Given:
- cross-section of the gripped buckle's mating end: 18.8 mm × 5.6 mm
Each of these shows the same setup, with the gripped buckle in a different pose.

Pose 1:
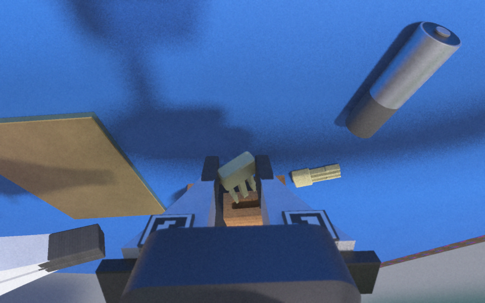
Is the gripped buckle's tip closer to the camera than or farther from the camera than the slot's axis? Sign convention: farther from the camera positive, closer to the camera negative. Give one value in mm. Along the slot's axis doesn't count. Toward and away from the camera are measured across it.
5

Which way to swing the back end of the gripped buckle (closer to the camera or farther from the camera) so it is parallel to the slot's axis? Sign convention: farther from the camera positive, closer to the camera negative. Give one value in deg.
2

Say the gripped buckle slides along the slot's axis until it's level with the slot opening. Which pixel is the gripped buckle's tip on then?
(245, 197)

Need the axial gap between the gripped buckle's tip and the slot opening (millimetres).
6

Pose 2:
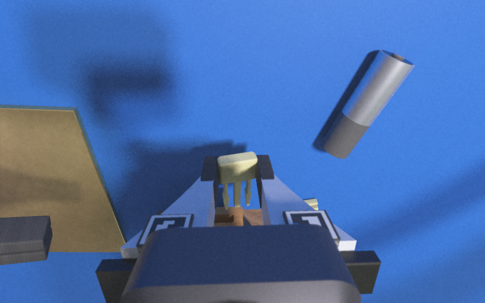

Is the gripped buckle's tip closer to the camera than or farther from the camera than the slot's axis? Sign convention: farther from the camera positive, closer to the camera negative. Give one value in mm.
7

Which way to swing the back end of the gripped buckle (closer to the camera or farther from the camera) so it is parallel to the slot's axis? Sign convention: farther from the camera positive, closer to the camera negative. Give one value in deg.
3

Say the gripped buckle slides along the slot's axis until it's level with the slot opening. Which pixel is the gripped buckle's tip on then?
(236, 208)

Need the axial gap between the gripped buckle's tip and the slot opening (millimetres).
4

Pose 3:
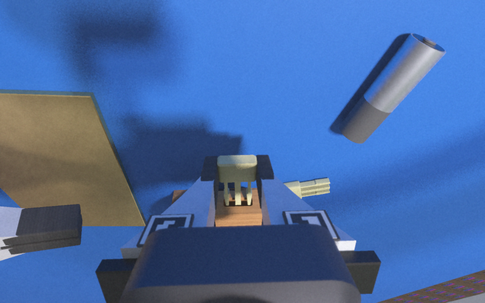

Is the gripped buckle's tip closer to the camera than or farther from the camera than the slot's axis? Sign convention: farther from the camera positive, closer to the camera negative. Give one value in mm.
0

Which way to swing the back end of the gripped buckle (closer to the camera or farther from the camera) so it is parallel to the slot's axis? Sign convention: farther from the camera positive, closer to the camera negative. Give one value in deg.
0

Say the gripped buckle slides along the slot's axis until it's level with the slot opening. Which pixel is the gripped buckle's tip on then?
(238, 201)

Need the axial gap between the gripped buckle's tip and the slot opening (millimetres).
0

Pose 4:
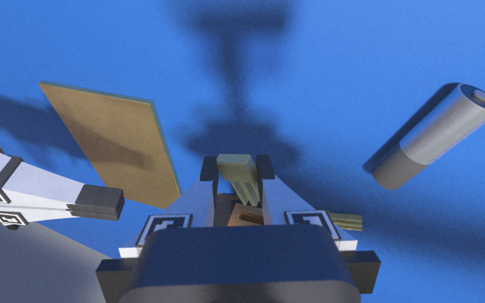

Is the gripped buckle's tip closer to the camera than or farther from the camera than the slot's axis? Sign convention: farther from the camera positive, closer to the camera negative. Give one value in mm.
-1

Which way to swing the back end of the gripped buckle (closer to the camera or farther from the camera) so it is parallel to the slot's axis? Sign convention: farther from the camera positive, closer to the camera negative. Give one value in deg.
-5

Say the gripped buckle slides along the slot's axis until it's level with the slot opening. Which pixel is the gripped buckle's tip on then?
(257, 219)

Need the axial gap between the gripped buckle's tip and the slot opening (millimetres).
21

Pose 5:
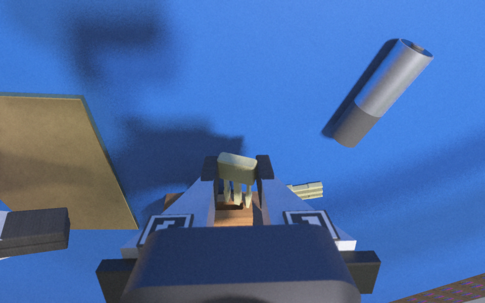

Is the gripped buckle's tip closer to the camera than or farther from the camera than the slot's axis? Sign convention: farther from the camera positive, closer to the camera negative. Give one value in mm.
2

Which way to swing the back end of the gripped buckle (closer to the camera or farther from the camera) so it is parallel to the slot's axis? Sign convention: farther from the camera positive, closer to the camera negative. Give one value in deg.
1

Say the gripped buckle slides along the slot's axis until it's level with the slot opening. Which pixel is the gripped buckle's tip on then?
(238, 202)

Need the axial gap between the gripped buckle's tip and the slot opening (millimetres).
1

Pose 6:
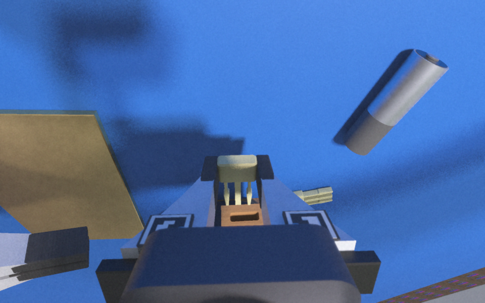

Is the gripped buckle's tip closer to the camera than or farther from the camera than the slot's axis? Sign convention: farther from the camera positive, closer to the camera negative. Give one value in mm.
7

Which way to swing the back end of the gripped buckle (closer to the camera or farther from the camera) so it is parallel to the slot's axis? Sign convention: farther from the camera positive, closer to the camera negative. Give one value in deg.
0

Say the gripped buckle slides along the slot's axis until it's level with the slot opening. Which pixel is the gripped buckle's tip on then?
(238, 207)

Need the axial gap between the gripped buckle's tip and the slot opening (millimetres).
7

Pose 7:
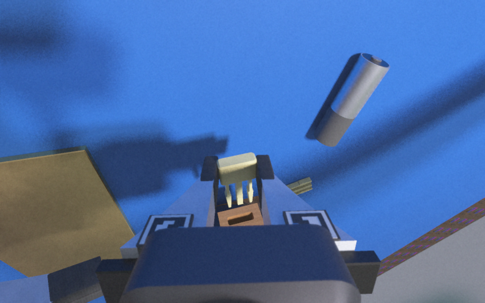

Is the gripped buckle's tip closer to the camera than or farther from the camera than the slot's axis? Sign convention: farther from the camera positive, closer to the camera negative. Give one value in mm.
-1

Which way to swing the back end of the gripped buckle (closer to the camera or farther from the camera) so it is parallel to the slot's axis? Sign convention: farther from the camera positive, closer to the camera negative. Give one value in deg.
0

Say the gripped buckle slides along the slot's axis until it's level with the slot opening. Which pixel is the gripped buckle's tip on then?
(240, 219)

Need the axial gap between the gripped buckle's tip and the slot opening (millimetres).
25

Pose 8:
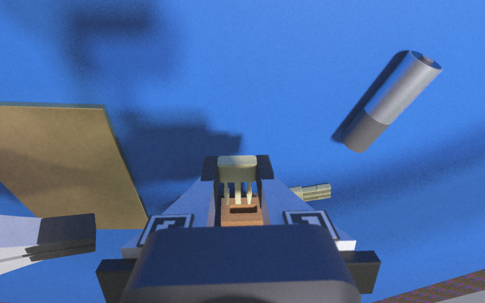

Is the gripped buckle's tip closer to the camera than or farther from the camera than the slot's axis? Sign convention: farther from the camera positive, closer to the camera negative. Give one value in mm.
0

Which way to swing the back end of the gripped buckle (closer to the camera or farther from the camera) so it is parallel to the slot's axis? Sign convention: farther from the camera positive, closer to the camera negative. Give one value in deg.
1

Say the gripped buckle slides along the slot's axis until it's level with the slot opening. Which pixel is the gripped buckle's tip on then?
(238, 208)

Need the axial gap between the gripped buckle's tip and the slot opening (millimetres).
10
